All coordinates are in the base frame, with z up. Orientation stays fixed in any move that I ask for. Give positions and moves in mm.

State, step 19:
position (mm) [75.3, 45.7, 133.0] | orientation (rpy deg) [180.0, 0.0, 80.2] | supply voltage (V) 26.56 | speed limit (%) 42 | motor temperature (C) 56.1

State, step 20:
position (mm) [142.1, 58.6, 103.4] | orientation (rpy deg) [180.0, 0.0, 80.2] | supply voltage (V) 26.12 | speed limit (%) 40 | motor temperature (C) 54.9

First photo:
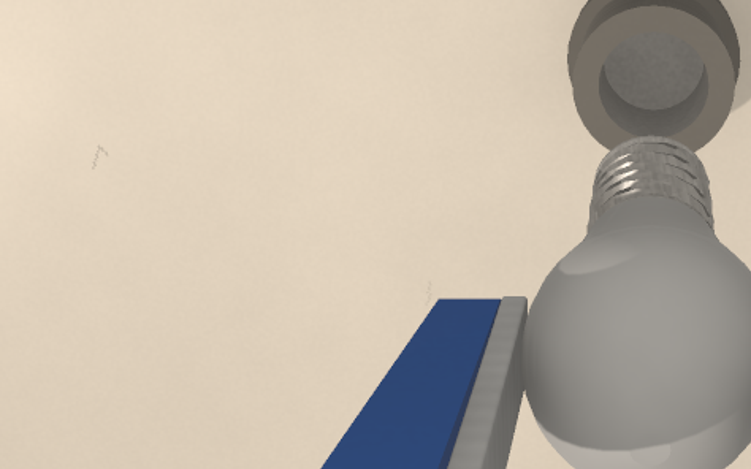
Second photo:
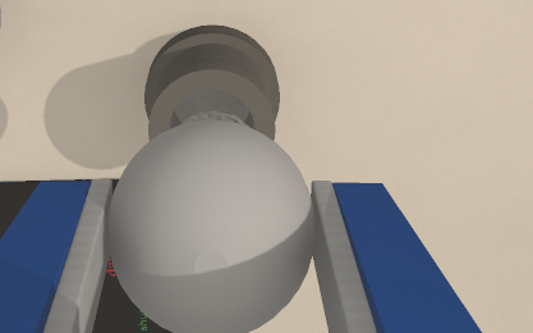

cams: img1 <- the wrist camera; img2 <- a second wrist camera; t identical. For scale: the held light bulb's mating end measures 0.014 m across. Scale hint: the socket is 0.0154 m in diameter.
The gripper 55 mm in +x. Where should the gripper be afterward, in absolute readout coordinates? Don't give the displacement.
[197.1, 58.6, 103.4]
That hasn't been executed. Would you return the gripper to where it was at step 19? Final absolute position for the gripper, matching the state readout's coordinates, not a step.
[75.3, 45.7, 133.0]
